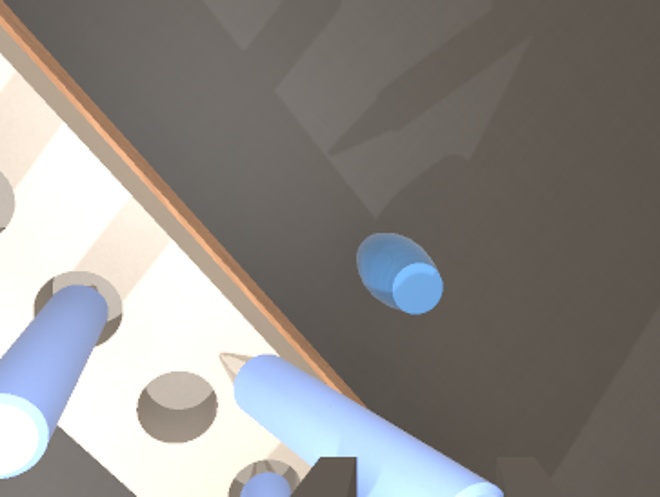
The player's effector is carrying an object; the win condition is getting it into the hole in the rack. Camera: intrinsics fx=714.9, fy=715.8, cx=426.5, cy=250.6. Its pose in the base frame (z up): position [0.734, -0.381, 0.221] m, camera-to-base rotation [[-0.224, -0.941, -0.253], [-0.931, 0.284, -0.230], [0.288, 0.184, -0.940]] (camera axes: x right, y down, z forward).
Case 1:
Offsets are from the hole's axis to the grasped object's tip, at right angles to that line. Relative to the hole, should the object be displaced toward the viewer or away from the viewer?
Away from the viewer
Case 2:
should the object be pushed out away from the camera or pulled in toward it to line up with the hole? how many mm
pushed out away from the camera, 16.0 mm
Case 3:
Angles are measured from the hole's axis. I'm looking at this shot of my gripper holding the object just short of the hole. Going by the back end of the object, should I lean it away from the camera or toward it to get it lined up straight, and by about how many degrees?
Away from the camera, 3°
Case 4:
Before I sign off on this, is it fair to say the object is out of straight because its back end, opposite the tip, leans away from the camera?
No
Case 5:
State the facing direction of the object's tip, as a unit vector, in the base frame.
[0.06, 0.33, -0.94]
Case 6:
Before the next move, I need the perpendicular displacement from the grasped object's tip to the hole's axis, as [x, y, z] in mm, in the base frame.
[-12.2, 13.9, 0.0]
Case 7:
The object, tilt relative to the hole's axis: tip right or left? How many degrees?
19 degrees left
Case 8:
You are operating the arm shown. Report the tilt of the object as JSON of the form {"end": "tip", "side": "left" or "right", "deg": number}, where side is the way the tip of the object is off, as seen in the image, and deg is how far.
{"end": "tip", "side": "left", "deg": 19}
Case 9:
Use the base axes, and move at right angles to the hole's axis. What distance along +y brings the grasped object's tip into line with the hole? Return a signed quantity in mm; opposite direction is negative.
13.9
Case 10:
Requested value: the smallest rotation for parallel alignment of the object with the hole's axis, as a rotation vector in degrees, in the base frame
[-19, 4, 0]
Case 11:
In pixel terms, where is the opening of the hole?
(177, 407)
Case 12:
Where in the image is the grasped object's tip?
(223, 356)
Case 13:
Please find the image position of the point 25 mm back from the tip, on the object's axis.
(271, 390)
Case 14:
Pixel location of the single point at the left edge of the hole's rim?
(136, 409)
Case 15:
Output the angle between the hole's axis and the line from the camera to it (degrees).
22
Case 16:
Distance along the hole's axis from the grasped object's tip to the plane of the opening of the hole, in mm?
11.3 mm
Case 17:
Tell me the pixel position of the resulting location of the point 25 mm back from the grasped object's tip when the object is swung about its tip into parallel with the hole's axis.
(225, 400)
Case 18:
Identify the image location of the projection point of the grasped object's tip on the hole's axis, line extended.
(175, 428)
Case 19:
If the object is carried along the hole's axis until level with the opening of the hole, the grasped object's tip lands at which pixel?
(222, 340)
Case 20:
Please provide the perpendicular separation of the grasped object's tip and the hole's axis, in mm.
18.5
